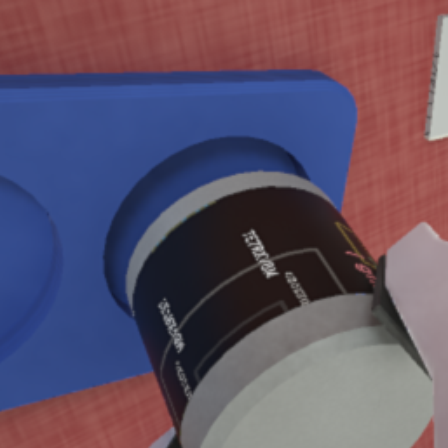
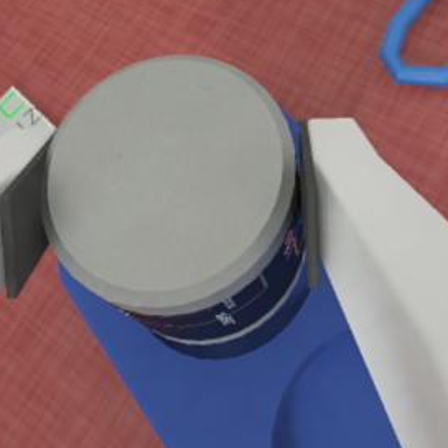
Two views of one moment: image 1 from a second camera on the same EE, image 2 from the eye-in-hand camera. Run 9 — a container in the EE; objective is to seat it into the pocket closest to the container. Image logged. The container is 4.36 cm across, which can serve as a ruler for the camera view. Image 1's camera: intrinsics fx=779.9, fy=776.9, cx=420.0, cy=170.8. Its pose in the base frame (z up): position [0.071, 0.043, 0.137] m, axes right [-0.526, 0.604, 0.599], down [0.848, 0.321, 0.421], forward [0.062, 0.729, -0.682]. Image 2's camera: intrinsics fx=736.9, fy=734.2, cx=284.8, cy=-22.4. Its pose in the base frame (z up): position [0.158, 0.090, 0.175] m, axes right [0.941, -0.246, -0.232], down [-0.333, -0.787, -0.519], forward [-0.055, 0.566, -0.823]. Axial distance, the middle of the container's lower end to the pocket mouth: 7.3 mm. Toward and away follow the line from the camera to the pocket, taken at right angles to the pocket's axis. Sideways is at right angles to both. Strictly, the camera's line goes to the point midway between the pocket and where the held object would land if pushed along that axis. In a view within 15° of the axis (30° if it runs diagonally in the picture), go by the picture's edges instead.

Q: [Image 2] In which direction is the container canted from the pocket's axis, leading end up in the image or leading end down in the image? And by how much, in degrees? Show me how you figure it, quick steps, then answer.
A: Leading end at [209, 236]
30 mm back along its center line: [183, 195]
If it were straight, that would be at [158, 199]
The difference has a component of 2.8 px up in the image
At about 5.39 px/mm, that's 2.8 / 5.39 = 0.5 mm
Its back end leans asin(0.5 / 30) = 1° that way, so its leading end points down in the image
Answer: down, 1°

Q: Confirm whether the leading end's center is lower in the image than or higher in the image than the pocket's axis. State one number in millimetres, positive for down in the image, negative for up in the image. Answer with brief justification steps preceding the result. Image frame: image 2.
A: Leading end at [209, 236], pocket at [220, 246]
Gap along the axis ≈ 7.3 mm
Pushed straight in, it lands at [219, 243]
Its miss has a component of 3.2 px up in the image
Scale that way ≈ 4.55 px/mm
Offset = 3.2 / 4.55 = 0.7 mm
Answer: -0.7
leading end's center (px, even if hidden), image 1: [236, 256]
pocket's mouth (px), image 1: [218, 238]
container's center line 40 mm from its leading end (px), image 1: [316, 404]
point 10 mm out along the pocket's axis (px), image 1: [239, 262]
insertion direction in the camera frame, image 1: [-0.60, -0.42, 0.68]
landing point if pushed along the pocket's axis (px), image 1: [221, 239]

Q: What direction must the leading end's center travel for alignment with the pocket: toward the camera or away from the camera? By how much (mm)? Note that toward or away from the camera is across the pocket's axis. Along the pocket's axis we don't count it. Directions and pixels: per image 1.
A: toward, 0.7 mm
